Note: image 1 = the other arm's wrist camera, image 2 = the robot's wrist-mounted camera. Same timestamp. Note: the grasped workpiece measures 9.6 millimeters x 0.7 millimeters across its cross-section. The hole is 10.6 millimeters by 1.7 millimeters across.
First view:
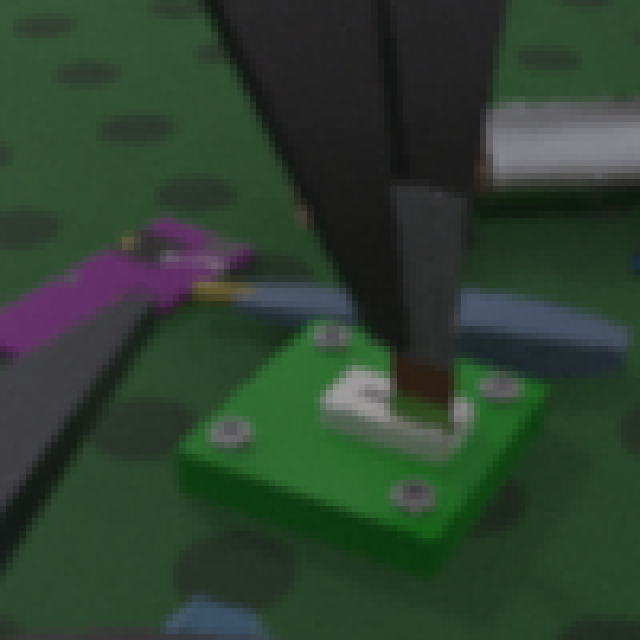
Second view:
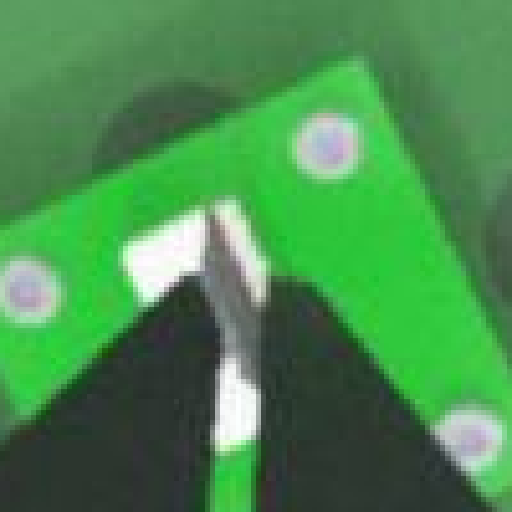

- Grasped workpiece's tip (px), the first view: (421, 423)
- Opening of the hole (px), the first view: (397, 401)
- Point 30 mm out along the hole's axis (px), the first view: (405, 207)
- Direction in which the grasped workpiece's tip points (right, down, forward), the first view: [-0.02, 0.83, 0.56]
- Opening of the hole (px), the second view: (224, 327)
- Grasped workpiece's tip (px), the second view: (233, 255)
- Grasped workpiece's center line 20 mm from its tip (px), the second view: (231, 295)
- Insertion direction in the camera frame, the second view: [0.12, -0.20, 0.97]
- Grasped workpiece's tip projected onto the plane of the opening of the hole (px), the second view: (233, 255)
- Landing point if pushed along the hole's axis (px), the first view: (420, 424)
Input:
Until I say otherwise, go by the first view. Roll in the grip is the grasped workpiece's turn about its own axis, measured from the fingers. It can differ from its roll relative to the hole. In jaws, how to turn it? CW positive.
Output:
+29°
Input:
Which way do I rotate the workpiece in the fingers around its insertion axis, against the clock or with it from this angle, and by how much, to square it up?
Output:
With the clock, 29°
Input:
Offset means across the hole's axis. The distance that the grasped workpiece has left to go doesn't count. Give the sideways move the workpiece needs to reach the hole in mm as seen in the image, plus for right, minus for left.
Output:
-3 mm
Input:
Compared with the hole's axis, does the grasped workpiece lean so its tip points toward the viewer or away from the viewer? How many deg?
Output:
0 degrees
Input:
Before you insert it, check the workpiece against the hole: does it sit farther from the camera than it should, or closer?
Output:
Closer
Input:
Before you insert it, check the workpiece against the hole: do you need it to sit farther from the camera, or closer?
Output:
Farther
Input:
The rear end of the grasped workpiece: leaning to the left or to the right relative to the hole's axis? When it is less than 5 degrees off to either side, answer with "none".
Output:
none
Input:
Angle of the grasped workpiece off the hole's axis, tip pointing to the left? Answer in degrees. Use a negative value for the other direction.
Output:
-1
